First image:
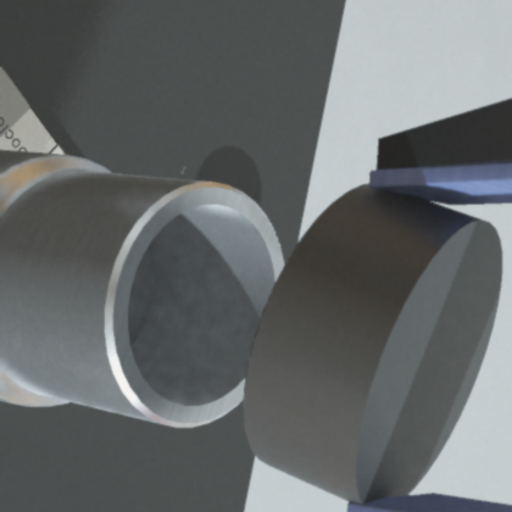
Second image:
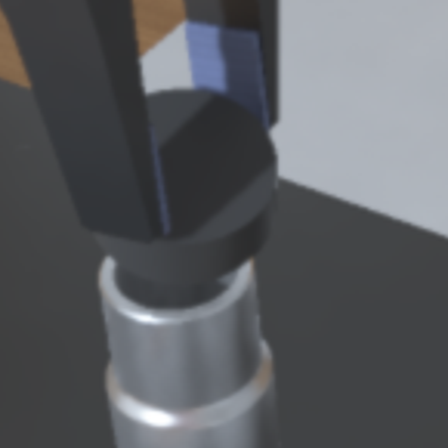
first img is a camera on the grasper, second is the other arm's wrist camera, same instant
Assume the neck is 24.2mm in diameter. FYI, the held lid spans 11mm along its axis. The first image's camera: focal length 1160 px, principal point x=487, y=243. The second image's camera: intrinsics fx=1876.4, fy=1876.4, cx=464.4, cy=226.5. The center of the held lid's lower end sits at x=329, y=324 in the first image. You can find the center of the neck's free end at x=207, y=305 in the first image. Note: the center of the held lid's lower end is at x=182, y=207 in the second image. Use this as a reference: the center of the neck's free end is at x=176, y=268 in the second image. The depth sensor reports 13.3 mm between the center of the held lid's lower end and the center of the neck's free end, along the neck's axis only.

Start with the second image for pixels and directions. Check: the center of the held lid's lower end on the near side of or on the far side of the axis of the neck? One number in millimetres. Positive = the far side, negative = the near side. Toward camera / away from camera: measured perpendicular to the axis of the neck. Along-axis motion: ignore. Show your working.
The second image: leading end at x=182, y=207, neck at x=176, y=268
The first image: leading end at x=329, y=324, neck at x=207, y=305
Let g be the gap along the axis, d the offset away from the second image's camera, and s the offset to the right in the second image
s ≈ 2.1 mm
In the second image it looks 9.1 mm out along the axis: 0.77 g + 0.64 d = 9.1
In the first image it looks 11.4 mm out along the axis: 0.72 g - 0.44 d + 0.54 s = 11.4
Solving: g = 13.2 mm, d = -1.7 mm
Answer: -1.7
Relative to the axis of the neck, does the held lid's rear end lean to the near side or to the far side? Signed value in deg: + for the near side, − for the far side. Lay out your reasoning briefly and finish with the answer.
If it were straight, the held lid would be seen about 52° from end-on
It's seen about 34° from end-on
Its rear end leans 52 - 34 = 18° to the near side, so its leading end points to the far side
Answer: 18
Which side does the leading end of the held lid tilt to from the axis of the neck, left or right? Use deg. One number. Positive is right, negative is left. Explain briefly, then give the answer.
Leading end at x=182, y=207
10 mm back along its center line: x=182, y=169
If it were straight, that would be at x=176, y=154
The difference has a component of 4.3 px right
At about 6.84 px/mm, that's 4.3 / 6.84 = 0.6 mm
Its rear end leans asin(0.6 / 10) = 3° that way, so its leading end points left
Answer: -3
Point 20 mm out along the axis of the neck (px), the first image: x=370, y=332
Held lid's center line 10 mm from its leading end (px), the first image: x=423, y=361
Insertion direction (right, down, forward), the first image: [-0.85, -0.09, 0.52]
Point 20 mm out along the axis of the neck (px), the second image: x=163, y=167
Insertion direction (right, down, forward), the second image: [0.00, 0.77, 0.63]
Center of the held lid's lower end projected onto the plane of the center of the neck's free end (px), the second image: x=191, y=273
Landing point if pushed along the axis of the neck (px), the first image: x=226, y=307
